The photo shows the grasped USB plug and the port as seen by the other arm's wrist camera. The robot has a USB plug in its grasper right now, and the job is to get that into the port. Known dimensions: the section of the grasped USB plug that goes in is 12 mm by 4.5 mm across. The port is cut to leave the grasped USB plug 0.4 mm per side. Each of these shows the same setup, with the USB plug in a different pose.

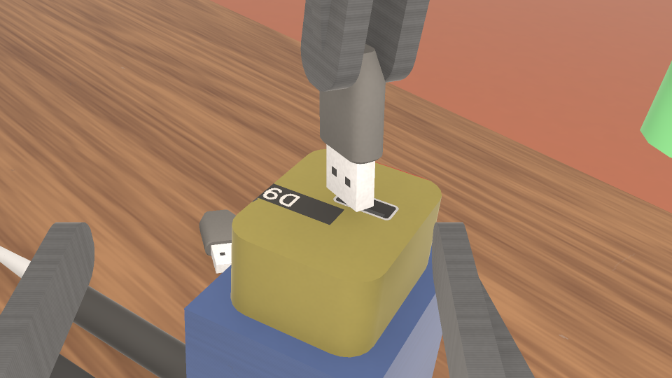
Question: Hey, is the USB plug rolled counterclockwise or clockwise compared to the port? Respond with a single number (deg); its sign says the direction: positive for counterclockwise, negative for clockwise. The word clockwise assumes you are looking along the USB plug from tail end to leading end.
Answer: -31
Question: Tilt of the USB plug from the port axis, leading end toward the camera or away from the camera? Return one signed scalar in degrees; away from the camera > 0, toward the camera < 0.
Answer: -2

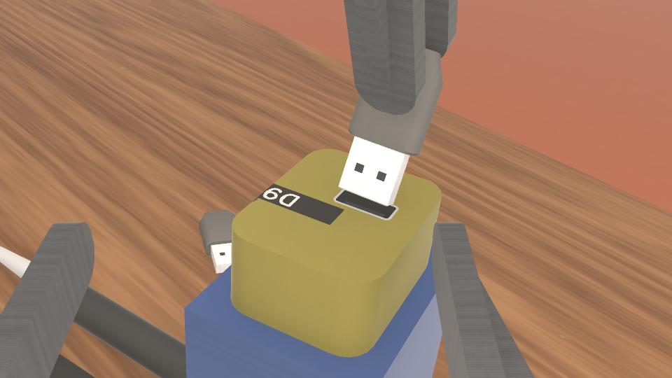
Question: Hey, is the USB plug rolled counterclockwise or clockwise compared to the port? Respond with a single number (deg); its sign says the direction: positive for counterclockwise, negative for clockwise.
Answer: 0
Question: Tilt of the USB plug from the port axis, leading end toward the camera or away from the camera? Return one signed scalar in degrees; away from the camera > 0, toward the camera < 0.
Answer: -23

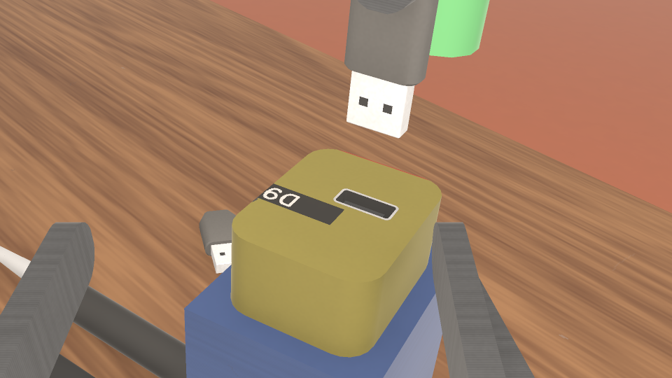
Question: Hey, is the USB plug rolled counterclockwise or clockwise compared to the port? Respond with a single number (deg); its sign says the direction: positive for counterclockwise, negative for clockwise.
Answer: 0
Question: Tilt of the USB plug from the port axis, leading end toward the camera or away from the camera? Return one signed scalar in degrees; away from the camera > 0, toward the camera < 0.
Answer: 0

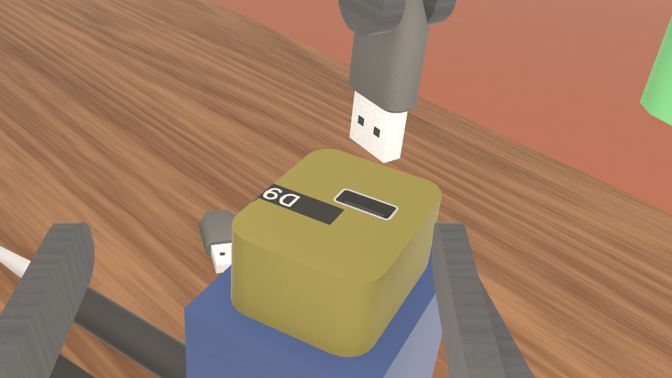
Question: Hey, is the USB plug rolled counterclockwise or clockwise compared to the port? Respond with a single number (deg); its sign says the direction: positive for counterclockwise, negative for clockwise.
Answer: -28
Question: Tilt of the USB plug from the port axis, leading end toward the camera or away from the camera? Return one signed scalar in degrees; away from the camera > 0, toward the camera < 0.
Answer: 0

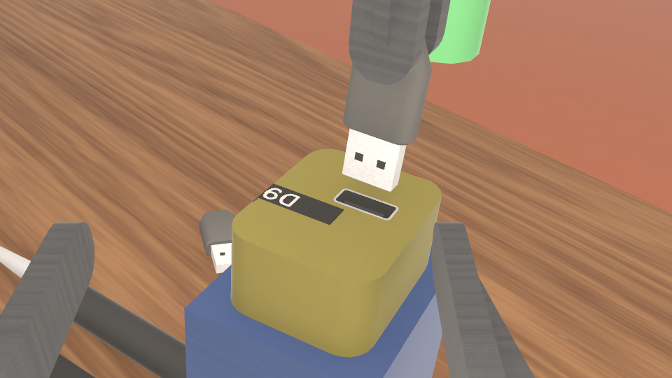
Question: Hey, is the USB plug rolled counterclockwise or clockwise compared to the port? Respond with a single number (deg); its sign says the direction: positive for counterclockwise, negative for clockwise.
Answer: 0
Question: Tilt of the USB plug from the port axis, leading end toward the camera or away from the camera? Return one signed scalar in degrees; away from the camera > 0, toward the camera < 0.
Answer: -3

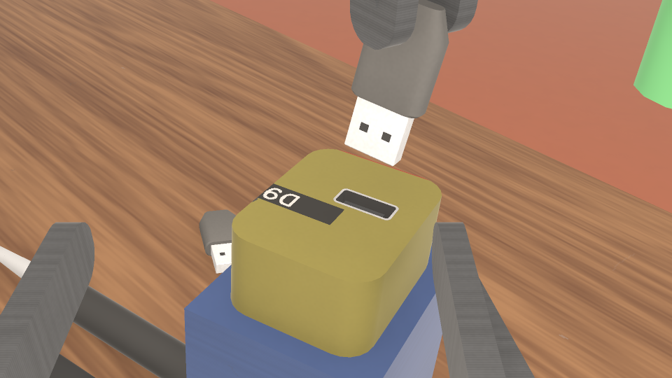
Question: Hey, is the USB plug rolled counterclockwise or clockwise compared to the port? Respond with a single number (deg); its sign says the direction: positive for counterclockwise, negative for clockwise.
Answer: -1
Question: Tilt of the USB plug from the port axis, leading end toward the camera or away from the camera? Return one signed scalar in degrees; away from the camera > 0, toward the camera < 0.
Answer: -4

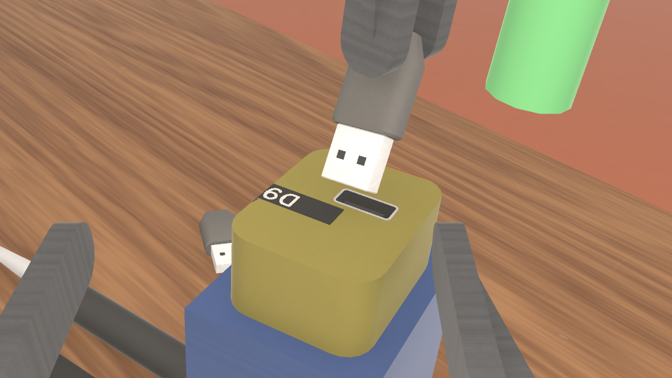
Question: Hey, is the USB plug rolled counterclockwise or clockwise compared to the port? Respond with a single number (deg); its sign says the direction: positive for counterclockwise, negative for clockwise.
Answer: -13
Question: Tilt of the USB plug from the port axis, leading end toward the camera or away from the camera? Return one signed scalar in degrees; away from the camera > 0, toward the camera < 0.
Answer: -32

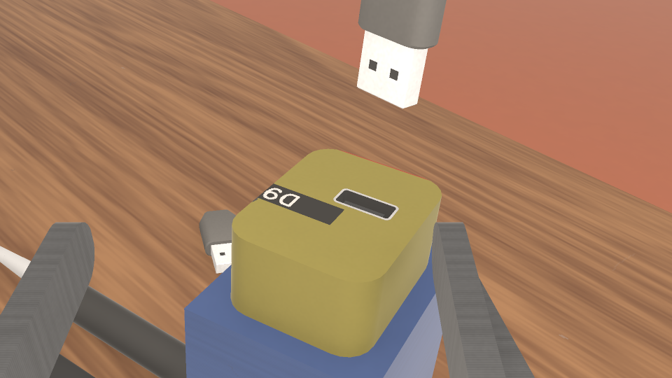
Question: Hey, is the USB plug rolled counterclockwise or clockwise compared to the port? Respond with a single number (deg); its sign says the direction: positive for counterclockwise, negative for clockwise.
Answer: -18
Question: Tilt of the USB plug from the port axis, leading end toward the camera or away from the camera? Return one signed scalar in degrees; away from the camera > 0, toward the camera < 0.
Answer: -4
